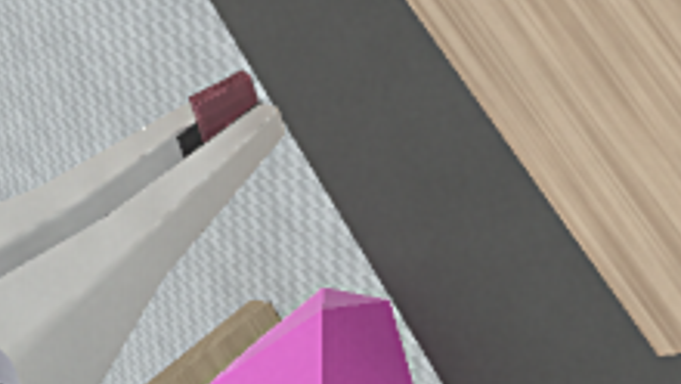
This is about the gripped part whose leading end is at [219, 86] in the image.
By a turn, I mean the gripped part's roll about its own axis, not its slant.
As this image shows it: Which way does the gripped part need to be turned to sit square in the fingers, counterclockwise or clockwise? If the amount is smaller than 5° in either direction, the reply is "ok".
counterclockwise
